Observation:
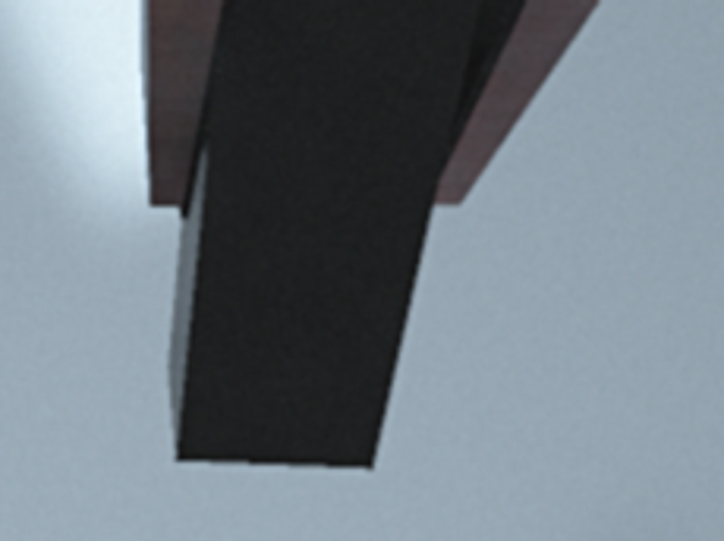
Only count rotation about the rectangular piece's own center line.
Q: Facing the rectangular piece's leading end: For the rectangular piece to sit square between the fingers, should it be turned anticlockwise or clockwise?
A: clockwise

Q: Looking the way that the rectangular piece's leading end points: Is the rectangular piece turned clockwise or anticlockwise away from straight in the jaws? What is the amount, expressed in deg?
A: clockwise, 5°

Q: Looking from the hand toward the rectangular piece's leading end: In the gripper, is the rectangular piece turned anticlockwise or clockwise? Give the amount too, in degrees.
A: clockwise, 5°

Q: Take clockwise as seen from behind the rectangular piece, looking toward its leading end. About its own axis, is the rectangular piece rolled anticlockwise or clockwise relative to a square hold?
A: clockwise
